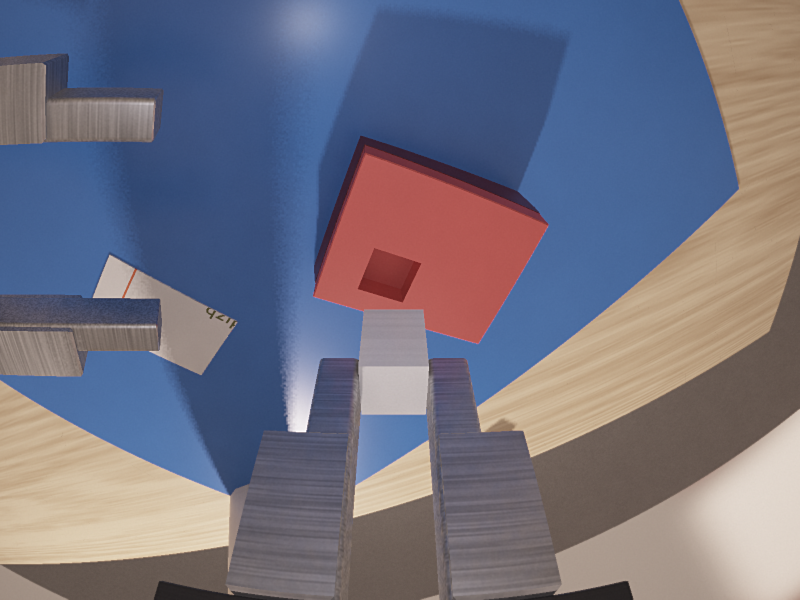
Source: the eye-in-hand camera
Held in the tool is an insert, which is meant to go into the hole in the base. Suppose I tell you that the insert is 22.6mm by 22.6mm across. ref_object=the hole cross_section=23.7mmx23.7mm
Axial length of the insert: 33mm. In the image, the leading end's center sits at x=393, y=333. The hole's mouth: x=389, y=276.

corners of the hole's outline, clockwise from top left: x=374, y=248, x=421, y=263, x=402, y=302, x=357, y=289
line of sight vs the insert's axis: 37 degrees
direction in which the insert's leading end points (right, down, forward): [0.00, -0.52, 0.85]
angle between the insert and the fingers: 0 degrees
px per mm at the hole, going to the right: 2.1
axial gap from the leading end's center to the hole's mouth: 0.044 m
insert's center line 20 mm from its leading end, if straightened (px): x=396, y=367
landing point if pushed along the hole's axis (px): x=388, y=276
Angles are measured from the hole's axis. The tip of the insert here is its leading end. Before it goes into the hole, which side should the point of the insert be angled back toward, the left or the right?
It should be angled back toward the left.
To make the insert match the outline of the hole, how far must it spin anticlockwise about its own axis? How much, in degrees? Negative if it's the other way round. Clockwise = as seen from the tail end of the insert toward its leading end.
-21
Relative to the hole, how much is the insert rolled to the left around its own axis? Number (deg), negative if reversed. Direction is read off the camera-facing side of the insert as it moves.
21
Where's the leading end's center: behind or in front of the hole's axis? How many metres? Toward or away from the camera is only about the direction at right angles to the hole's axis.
0.000 m
